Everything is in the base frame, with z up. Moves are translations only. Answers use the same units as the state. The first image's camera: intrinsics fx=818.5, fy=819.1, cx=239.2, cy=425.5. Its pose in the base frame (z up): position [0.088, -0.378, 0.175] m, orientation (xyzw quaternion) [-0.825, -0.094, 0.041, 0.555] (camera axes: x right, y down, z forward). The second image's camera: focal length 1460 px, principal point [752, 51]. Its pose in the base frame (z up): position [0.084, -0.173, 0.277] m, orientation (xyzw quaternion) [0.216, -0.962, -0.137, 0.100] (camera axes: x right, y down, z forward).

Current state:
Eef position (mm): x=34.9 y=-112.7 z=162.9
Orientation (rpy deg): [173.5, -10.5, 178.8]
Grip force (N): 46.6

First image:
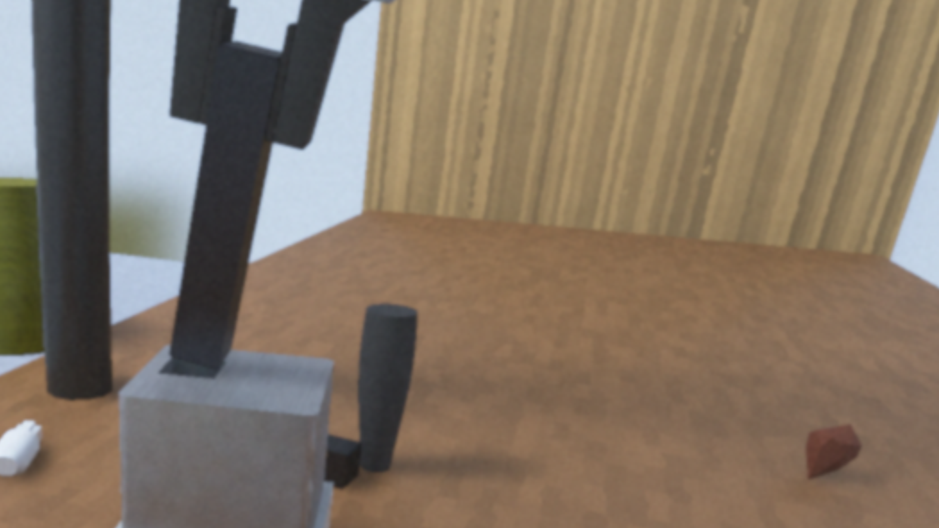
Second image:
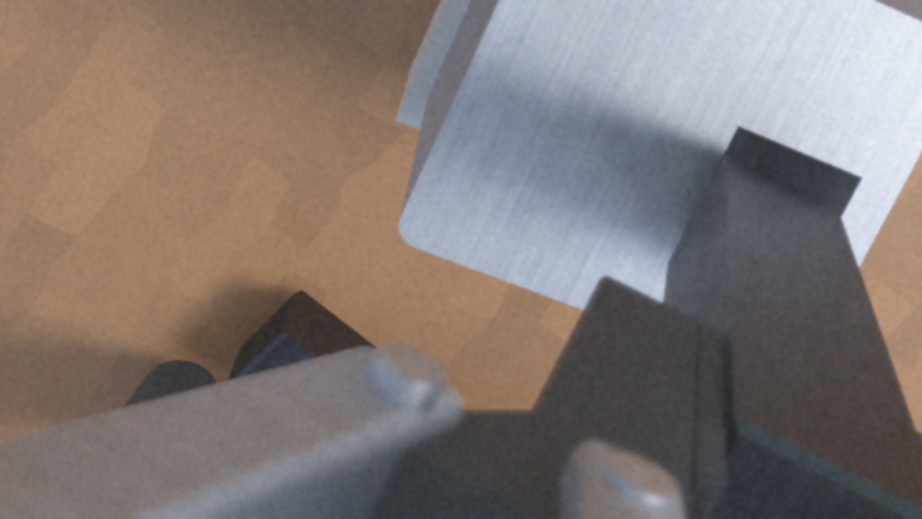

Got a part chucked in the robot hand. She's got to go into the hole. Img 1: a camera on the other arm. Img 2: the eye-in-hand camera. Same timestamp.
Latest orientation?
[173.5, -10.5, 178.8]
